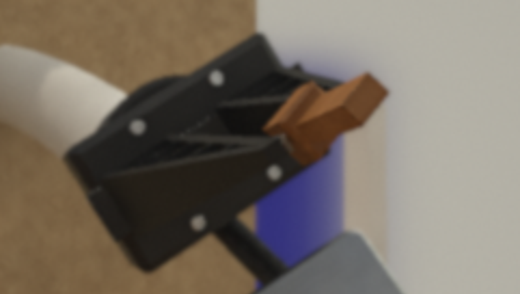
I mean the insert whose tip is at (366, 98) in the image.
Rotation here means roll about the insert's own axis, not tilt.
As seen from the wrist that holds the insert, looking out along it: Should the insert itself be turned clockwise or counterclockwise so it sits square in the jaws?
counterclockwise
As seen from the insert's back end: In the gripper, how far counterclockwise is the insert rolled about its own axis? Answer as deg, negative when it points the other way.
-16
